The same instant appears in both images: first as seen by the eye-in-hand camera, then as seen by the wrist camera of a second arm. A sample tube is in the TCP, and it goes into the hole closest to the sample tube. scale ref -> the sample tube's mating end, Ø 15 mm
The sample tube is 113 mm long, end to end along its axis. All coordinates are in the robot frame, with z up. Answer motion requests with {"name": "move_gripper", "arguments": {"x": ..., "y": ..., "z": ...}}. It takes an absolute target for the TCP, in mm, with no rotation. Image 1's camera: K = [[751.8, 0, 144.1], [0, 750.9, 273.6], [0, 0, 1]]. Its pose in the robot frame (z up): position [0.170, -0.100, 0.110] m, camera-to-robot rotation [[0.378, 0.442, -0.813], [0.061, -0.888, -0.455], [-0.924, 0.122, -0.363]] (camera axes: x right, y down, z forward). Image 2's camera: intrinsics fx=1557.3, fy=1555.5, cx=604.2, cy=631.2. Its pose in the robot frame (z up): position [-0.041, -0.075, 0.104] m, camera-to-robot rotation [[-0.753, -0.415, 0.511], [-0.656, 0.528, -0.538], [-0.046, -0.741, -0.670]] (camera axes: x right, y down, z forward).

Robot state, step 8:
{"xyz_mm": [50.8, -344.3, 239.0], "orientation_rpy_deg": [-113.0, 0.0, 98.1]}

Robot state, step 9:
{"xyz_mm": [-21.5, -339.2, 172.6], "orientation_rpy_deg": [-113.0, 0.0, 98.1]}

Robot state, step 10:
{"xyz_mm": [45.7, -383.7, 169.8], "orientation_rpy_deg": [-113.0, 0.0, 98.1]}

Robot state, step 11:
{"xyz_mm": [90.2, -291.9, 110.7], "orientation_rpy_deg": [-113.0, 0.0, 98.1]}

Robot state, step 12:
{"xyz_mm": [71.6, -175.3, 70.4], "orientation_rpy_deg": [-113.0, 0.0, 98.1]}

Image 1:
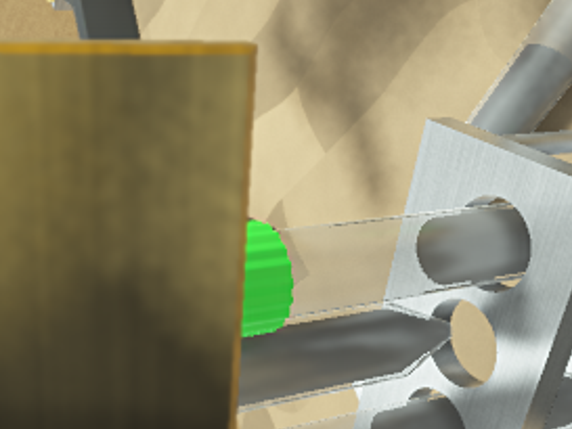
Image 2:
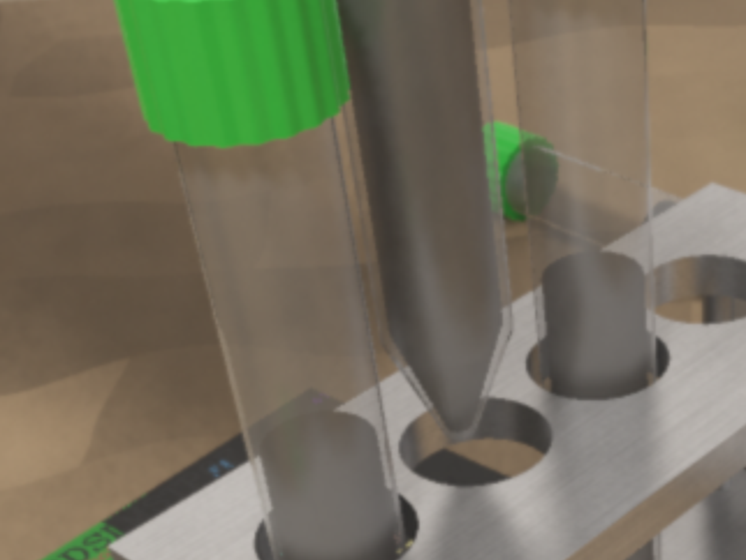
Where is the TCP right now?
[71.6, -175.3, 70.4]

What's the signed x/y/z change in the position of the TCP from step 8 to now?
[20.8, 169.0, -168.6]

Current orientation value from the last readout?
[-113.0, 0.0, 98.1]
